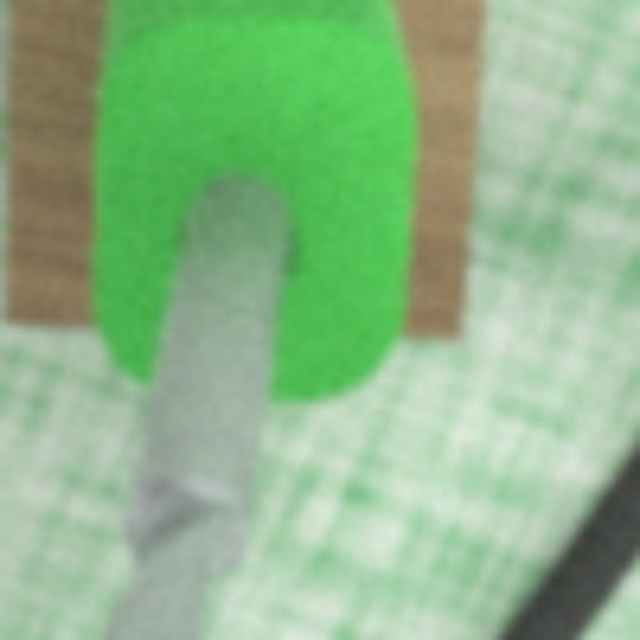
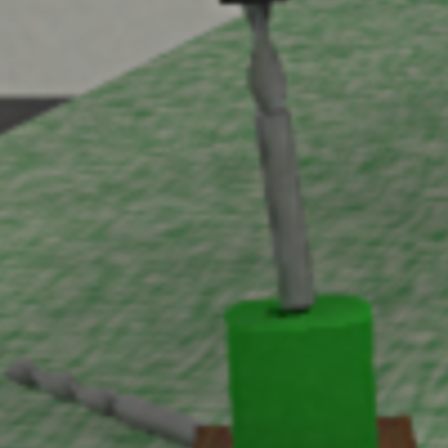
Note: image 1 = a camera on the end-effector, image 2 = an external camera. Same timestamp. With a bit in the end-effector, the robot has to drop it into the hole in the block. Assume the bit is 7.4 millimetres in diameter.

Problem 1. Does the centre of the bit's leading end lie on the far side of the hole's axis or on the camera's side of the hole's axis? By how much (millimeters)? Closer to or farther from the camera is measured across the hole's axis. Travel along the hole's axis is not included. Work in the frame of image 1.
2.7 mm to the camera's side
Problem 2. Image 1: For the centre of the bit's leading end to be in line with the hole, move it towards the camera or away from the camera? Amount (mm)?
2.7 mm away
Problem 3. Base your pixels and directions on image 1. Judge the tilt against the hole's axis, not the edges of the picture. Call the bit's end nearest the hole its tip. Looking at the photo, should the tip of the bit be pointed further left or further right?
It should be pointed further left.
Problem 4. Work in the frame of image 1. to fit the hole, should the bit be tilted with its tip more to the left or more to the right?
left
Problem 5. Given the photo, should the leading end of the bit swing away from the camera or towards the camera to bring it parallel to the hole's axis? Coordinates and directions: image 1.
Away
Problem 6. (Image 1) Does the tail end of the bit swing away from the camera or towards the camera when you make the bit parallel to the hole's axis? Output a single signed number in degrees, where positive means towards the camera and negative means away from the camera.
+4
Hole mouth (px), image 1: (239,247)
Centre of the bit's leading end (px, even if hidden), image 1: (239,215)
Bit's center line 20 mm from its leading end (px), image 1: (215,355)
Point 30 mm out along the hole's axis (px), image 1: (248,439)
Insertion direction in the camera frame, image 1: [0.00, -0.26, 0.97]
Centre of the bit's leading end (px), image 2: (299,307)
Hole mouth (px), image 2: (285,310)
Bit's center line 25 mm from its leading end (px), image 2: (282,187)
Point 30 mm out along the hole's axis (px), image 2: (278,167)
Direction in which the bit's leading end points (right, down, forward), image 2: [0.12, 0.96, 0.24]
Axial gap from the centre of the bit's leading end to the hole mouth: 0.5 mm
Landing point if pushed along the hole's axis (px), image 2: (299,310)
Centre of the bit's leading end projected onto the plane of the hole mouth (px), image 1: (239,212)
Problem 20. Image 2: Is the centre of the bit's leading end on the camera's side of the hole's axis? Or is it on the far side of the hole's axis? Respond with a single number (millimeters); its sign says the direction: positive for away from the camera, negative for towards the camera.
+0.1
